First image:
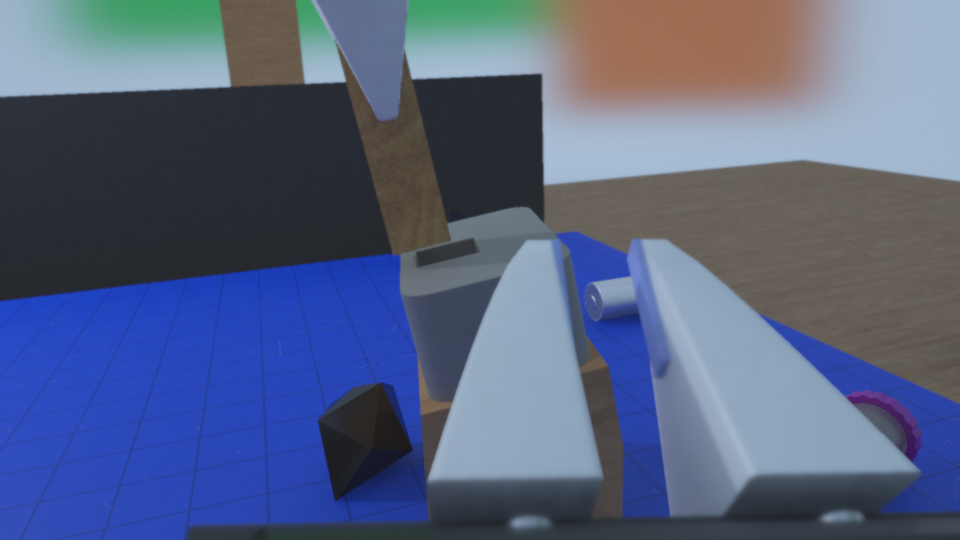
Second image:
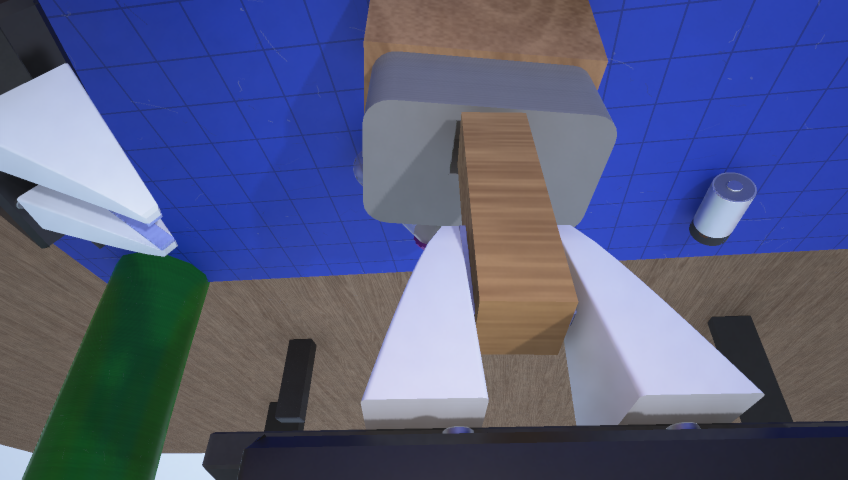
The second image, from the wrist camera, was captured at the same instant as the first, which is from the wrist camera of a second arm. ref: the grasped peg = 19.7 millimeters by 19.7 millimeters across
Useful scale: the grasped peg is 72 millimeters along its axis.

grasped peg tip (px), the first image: [419, 241]
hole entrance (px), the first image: [446, 251]
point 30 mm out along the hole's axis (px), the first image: [425, 167]
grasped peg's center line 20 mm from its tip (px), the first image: [405, 185]
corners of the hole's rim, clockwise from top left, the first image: [416, 251], [473, 237], [479, 251], [417, 267]
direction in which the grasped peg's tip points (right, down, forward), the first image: [0.22, 0.93, 0.28]
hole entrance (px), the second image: [484, 150]
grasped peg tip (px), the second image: [490, 139]
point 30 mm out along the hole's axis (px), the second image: [492, 209]
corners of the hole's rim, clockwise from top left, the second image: [457, 121], [522, 125], [508, 177], [449, 173]
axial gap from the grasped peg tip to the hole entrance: 5.7 mm
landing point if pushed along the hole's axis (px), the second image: [488, 130]
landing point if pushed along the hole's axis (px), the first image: [423, 257]
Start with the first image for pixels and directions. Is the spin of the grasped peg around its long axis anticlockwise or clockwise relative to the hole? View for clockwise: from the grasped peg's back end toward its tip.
anticlockwise
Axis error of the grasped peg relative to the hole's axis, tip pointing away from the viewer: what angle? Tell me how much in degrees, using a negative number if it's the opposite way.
0
